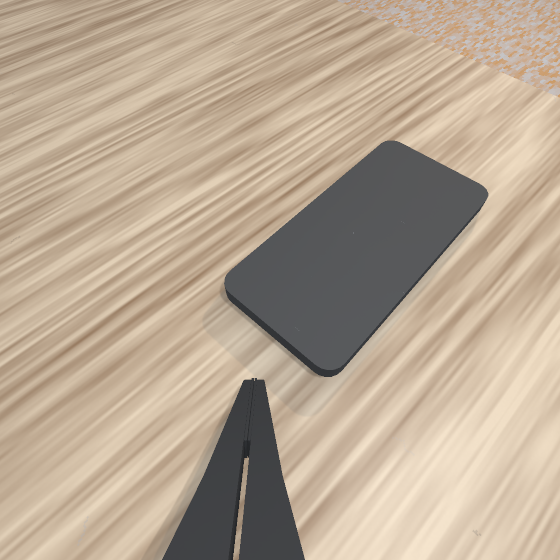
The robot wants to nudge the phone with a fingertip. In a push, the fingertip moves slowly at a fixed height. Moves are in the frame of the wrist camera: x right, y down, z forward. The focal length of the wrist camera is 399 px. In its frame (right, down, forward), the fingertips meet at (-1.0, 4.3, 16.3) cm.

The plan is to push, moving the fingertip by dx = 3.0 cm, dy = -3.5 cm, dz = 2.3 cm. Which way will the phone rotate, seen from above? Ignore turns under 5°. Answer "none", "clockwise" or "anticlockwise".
none

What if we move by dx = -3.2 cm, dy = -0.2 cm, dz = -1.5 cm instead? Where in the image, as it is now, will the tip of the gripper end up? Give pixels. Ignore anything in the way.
(165, 392)

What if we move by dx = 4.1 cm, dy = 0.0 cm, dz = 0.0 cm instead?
(353, 385)
